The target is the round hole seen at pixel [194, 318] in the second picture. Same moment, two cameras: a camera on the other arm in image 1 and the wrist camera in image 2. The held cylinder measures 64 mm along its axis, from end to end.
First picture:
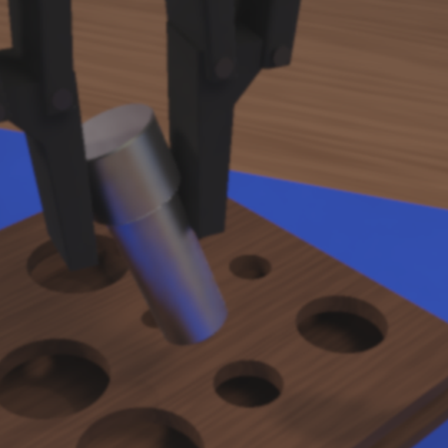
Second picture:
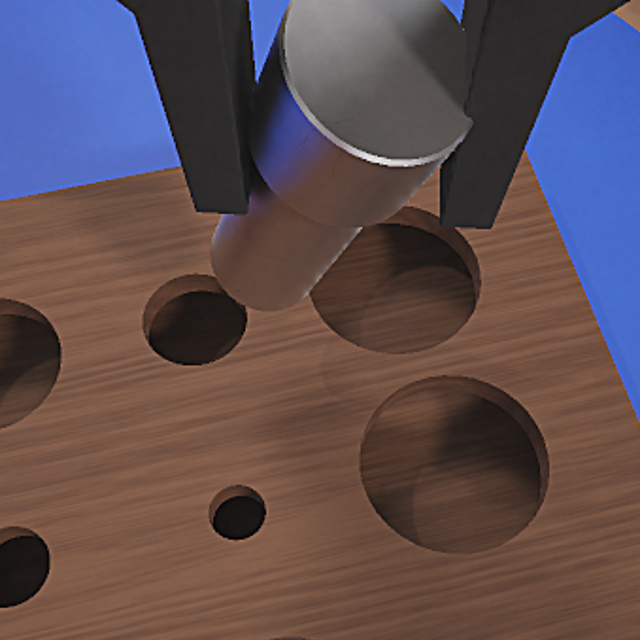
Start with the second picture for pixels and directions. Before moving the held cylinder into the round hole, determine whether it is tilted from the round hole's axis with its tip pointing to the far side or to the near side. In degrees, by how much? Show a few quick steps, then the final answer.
Tip at (262, 262)
50 mm back along its center line: (346, 124)
If it were straight, that would be at (238, 52)
The difference has a component of 70.6 px to the near side
At about 5.7 px/mm, that's 70.6 / 5.7 = 12.4 mm
Its top leans asin(12.4 / 50) = 14° that way, so its tip points to the far side
Answer: Far side, 14°

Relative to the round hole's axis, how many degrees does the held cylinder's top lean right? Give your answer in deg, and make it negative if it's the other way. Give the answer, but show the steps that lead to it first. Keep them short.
Tip at (262, 262)
50 mm back along its center line: (346, 124)
If it were straight, that would be at (238, 52)
The difference has a component of 91.1 px right
At about 7.21 px/mm, that's 91.1 / 7.21 = 12.6 mm
Its top leans asin(12.6 / 50) = 15° that way, so its tip points left
Answer: +15

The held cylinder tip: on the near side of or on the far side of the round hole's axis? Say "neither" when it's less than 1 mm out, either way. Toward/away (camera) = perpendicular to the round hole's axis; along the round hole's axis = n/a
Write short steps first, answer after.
The second picture: tip at (262, 262), round hole at (194, 318)
The first picture: tip at (196, 326), round hole at (248, 383)
Let g be the gap along the axis, d the offset away from the second picture's camera, and s the offset to the right in the second picture
s ≈ 16.3 mm
In the second picture it looks 7.2 mm out along the axis: 0.52 g + 0.85 d - 0.07 s = 7.2
In the first picture it looks 16.6 mm out along the axis: 0.74 g - 0.48 d - 0.47 s = 16.6
Solving: g = 28.0 mm, d = -7.3 mm
Answer: Near side

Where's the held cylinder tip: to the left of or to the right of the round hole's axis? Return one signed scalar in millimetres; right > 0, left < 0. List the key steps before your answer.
Tip at (262, 262), round hole at (194, 318)
Gap along the axis ≈ 28.0 mm
Pushed straight in, it lands at (270, 333)
Its miss has a component of 71.6 px right
Scale that way ≈ 4.4 px/mm
Offset = 71.6 / 4.4 = 16.3 mm
Answer: +16.3
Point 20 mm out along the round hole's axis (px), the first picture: (250, 336)
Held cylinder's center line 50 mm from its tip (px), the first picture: (128, 181)
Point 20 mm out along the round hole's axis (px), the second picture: (180, 269)
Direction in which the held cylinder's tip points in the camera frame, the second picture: [-0.31, 0.16, 0.94]
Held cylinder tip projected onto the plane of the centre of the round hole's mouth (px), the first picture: (197, 393)

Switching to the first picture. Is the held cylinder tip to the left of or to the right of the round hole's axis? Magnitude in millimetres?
Left, 17.0 mm

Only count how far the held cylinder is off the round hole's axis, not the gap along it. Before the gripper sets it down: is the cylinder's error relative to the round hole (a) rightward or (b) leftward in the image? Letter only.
b
